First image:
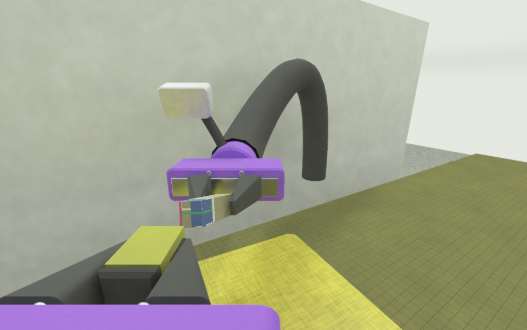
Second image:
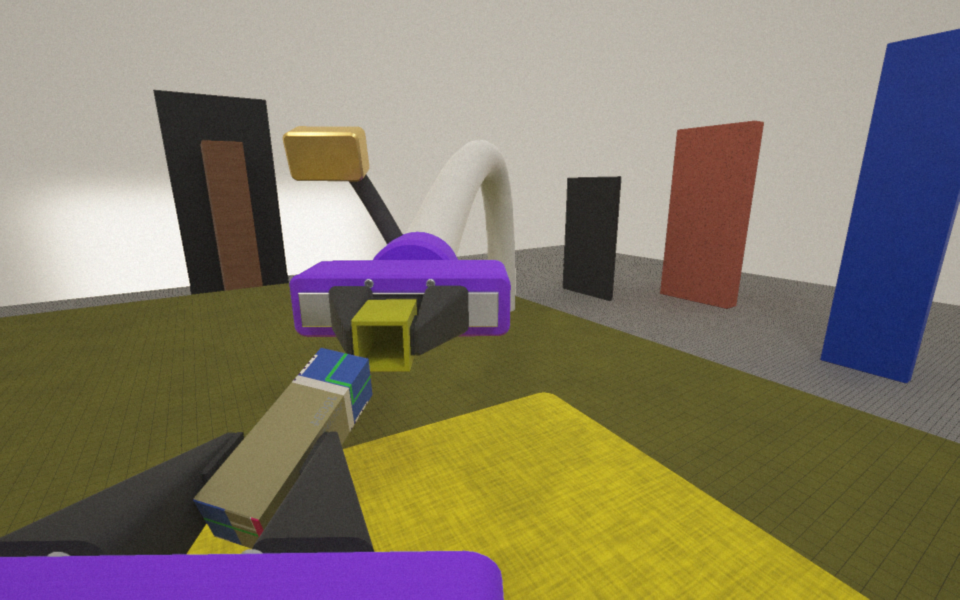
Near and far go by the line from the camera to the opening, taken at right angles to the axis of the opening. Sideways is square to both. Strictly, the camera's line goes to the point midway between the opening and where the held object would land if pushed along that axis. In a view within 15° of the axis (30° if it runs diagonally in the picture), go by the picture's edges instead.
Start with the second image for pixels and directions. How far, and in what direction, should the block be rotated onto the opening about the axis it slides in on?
6 degrees counterclockwise

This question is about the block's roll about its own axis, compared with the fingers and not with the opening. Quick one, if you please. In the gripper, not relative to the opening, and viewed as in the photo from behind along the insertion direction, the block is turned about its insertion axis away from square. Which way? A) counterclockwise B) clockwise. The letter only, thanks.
B

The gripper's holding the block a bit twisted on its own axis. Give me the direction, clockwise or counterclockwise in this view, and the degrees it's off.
Clockwise, 4°

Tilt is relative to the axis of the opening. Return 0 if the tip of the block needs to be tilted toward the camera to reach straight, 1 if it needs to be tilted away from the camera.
1

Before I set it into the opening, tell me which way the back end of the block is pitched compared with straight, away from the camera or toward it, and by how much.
Away from the camera by 23°

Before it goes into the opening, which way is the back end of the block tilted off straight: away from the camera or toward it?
The back end is tilted 23° away from the camera.

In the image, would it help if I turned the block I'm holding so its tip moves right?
No

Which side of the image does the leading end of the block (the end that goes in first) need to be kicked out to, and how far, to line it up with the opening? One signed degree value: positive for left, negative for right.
4°

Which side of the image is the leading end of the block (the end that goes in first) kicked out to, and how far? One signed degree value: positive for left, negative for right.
-4°

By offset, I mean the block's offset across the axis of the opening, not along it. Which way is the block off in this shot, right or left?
It's off to the left.
